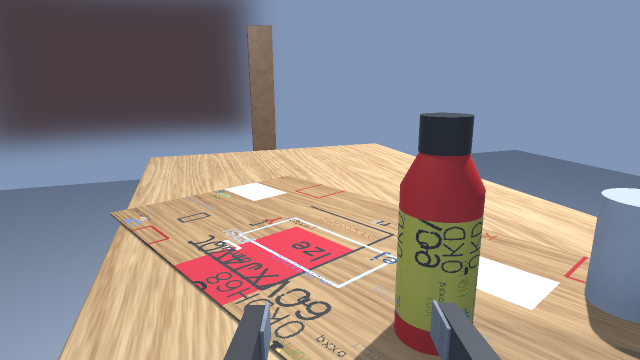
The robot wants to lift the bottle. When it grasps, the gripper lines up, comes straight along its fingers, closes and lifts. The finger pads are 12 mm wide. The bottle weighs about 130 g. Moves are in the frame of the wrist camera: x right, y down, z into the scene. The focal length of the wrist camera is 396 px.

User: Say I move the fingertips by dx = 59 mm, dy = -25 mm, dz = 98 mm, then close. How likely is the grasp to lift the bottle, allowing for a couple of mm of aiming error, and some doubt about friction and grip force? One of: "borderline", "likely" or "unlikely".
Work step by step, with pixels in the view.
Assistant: Open fingertips: [398, 213] and [487, 212]
Their height above the table: 79 mm
Way in: clear.
The fingers overlap it by 18 mm from their tips.
Width at the pads: 44 mm
Once gripped, the pads press on it about 15° from head-on.
Weight: about 130 g
Center of mass: [437, 244]
The pads can hold that.
Answer: likely

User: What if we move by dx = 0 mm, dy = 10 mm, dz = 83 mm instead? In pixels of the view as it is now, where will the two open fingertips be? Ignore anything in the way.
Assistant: [290, 282] and [386, 280]

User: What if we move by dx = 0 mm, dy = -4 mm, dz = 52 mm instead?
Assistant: [285, 269] and [398, 268]
